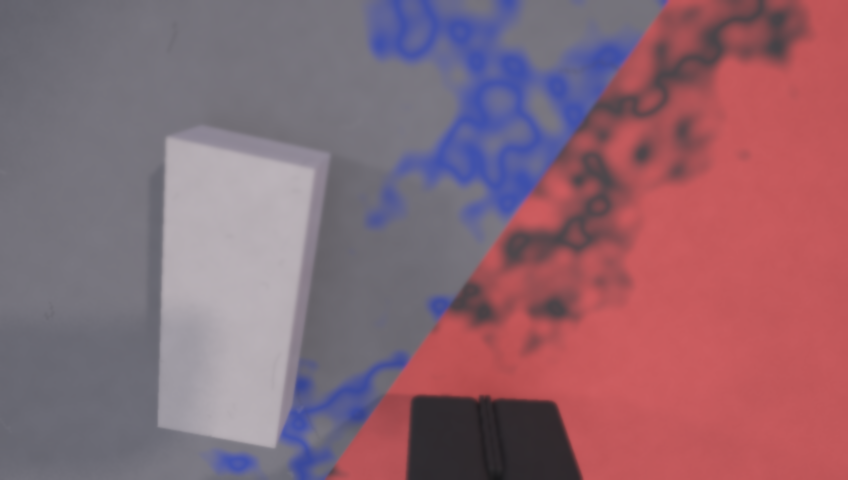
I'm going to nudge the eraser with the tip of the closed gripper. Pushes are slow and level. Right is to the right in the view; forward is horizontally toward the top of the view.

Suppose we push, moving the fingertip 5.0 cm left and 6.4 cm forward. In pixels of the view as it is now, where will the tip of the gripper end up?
[195, 119]

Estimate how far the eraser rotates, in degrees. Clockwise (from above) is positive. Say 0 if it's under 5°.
-39
